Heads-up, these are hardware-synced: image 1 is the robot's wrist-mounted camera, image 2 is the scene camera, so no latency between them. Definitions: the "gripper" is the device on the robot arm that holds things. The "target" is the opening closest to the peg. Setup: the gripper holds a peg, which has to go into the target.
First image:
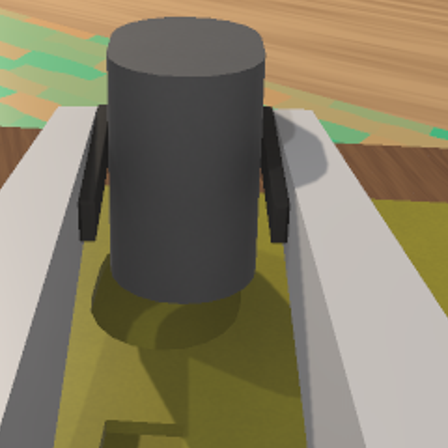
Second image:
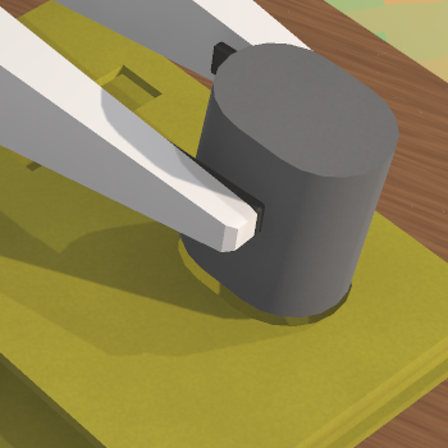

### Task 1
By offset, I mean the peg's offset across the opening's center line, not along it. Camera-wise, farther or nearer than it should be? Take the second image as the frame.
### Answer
Nearer
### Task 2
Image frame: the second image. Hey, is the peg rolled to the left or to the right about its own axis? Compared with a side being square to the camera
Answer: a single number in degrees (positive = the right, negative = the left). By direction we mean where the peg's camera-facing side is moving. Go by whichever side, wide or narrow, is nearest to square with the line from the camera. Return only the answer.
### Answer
-28.0
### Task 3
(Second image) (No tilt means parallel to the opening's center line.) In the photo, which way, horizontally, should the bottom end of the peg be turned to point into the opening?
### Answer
Right
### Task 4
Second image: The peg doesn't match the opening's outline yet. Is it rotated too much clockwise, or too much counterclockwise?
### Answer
It's rotated too much counterclockwise.
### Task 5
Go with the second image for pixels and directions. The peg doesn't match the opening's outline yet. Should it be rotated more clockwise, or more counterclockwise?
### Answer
It should be rotated more clockwise.
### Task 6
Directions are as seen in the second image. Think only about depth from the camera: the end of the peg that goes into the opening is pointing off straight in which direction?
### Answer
Away from the camera
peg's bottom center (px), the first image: (183, 252)
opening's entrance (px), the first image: (168, 286)
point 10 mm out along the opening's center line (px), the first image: (168, 236)
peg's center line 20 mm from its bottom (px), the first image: (184, 143)
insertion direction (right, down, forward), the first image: [-0.02, 0.89, 0.46]
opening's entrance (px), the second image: (264, 260)
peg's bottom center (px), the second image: (265, 249)
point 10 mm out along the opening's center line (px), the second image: (270, 222)
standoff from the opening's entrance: 5.9 mm
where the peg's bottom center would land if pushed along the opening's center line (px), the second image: (261, 272)
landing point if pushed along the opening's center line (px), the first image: (183, 281)
